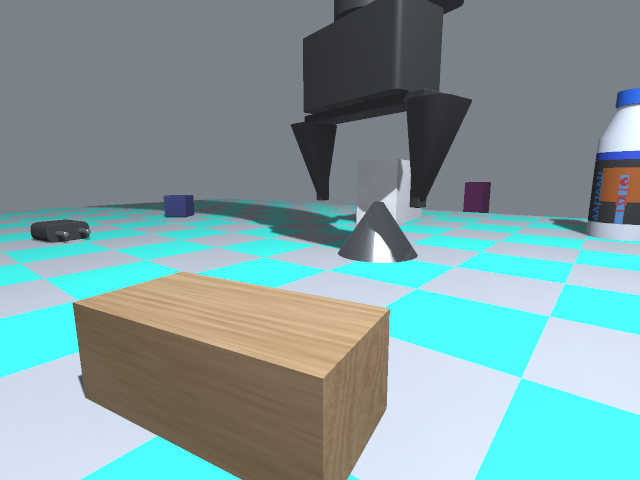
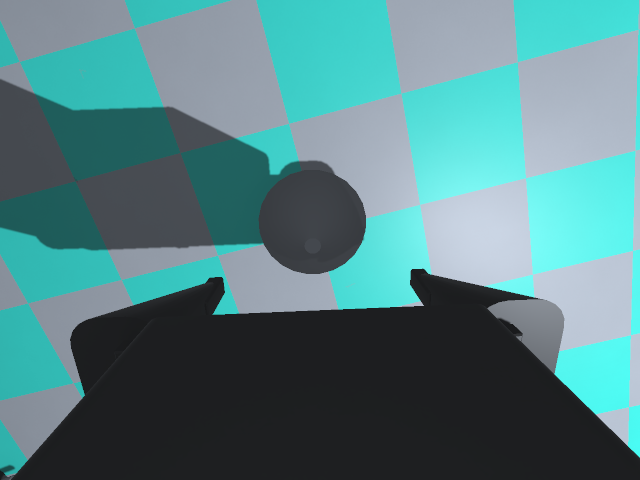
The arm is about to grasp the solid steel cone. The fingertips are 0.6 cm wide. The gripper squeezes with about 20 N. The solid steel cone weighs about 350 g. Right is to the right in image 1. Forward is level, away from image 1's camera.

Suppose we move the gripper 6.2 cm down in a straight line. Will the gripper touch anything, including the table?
Yes.
